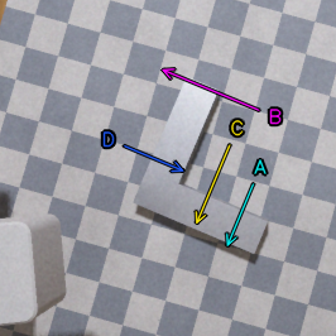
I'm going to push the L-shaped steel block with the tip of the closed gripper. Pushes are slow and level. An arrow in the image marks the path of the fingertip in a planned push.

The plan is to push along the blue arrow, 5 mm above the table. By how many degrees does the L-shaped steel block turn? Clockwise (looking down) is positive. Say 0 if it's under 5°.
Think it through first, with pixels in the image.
The push goes from [124, 145] to [182, 170].
In the image, it goes mostly right.
The center of mass is at [193, 176].
The push's line passes through the center of mass.
Pushing right, through the center of mass, slides it with almost no turn.
Answer: 0
